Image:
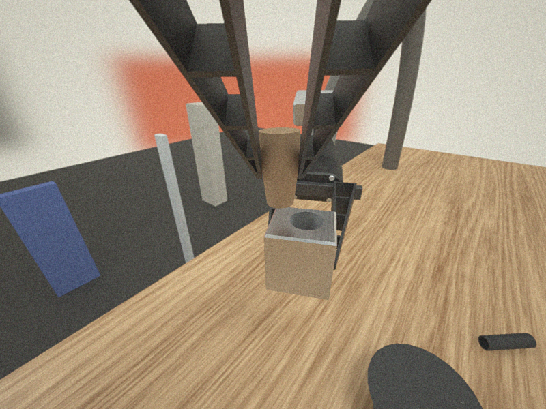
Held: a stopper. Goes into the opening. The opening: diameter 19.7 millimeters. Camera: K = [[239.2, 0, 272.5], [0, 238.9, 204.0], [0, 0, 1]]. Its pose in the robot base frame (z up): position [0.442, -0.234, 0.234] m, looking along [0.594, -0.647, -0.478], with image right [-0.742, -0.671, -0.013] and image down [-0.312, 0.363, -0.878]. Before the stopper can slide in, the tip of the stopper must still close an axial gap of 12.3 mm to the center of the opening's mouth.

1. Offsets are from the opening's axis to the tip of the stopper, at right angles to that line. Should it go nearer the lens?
No

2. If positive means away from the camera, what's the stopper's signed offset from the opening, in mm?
-1.8 mm

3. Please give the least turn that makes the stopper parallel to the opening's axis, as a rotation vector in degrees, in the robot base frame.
[-2, -3, 0]

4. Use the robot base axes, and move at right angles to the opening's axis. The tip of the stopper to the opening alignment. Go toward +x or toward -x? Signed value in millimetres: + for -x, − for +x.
+11.0

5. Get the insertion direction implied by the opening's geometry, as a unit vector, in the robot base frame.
[0.01, -0.01, -1.00]

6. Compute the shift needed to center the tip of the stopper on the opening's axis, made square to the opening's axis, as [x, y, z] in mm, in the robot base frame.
[-11.0, -10.5, 0.0]

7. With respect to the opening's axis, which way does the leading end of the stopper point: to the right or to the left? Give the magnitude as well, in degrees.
right, 0.9°

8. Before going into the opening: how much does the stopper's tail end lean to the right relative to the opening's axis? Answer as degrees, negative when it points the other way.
-0.9

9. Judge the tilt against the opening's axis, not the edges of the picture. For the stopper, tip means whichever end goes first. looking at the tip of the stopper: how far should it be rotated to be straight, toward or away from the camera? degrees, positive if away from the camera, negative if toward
+3.6°

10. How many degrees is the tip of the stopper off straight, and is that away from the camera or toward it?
3.6°, toward the camera
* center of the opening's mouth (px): (306, 220)
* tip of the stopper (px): (280, 202)
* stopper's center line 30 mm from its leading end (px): (279, 148)
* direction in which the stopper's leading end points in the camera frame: [0.02, 0.90, 0.43]
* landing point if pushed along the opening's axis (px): (280, 221)
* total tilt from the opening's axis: 3.8°
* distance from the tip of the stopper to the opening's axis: 15.2 mm
